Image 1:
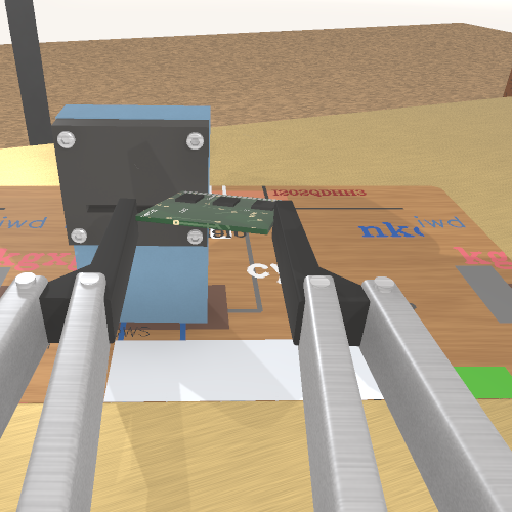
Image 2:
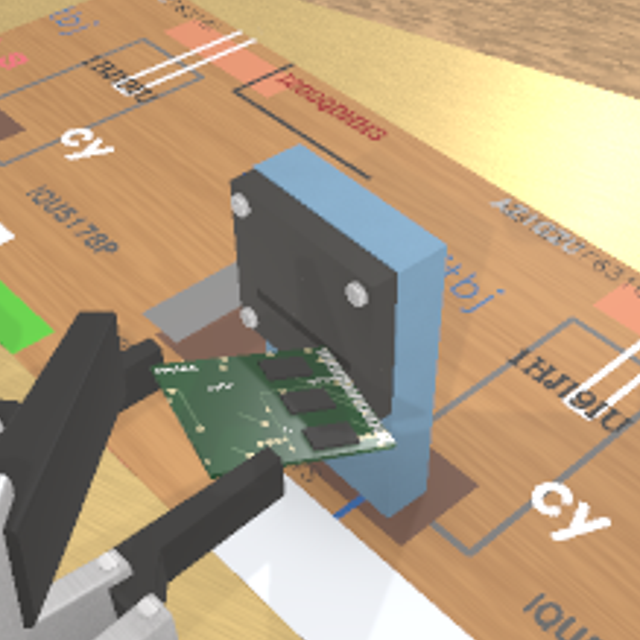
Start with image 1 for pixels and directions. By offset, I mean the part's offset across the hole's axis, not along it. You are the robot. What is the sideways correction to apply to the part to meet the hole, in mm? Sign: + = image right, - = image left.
-39 mm
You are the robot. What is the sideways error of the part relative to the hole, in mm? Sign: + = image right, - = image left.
+39 mm
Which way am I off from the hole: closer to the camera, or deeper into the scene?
Closer to the camera.
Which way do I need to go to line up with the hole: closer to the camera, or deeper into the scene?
Deeper into the scene.
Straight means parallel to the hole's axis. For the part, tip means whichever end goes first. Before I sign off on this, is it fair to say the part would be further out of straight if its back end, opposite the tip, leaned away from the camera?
No
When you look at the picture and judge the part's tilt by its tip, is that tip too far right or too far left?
The tip is too far right.
